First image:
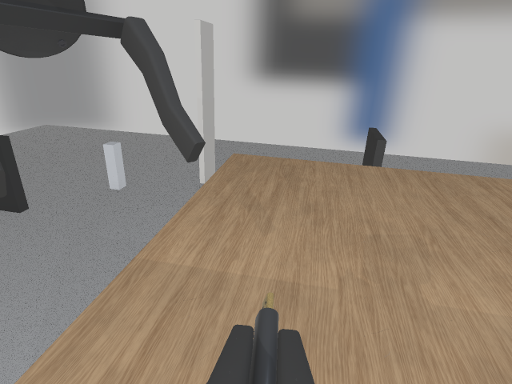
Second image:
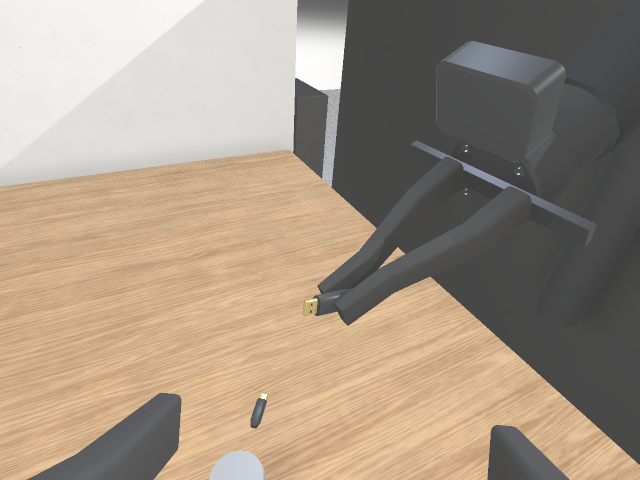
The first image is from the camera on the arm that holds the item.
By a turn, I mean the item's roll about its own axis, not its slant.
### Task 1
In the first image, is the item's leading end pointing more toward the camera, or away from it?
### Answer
Away

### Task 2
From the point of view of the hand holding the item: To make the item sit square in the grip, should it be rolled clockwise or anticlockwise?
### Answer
Anticlockwise

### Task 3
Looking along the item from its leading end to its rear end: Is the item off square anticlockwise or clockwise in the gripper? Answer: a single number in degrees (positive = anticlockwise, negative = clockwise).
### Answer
15

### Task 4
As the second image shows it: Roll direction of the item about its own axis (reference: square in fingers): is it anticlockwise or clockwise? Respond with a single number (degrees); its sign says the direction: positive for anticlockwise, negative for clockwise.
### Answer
15
